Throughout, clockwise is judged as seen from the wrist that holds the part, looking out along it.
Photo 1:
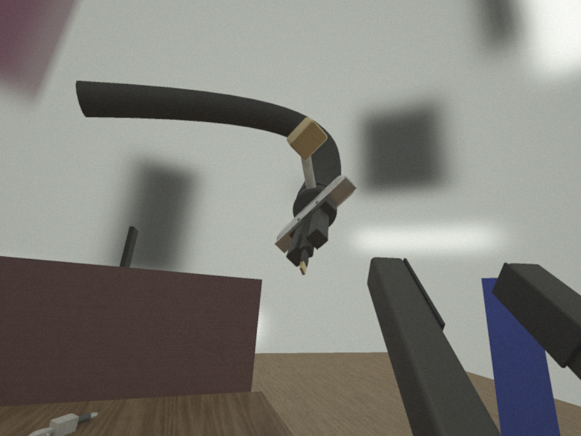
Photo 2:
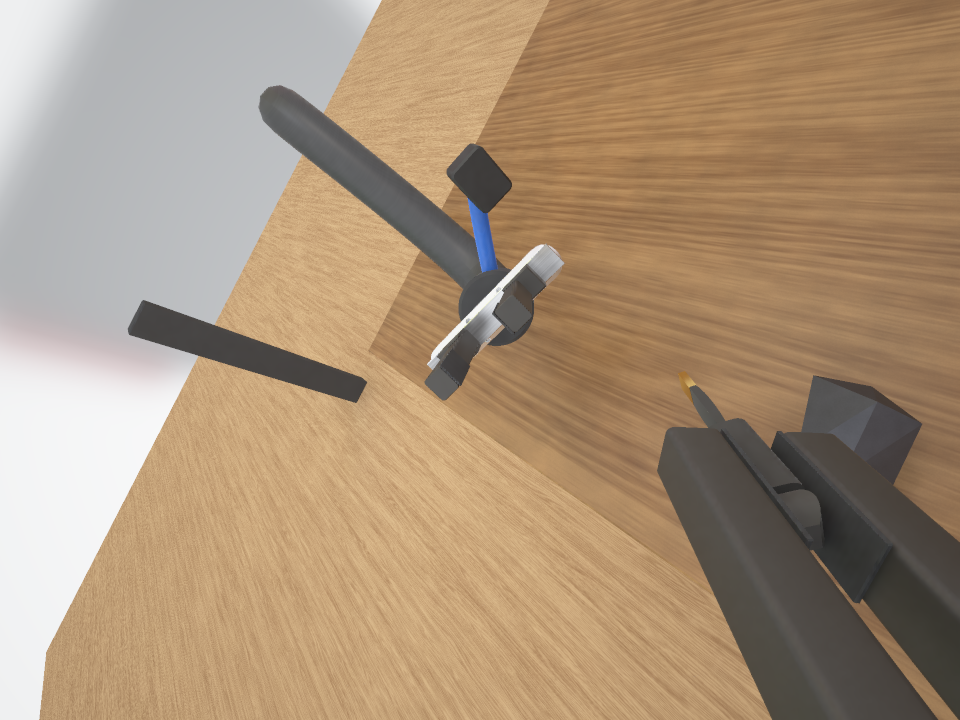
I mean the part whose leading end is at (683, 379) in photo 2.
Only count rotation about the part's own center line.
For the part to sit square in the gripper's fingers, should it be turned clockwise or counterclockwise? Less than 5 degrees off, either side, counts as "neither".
clockwise
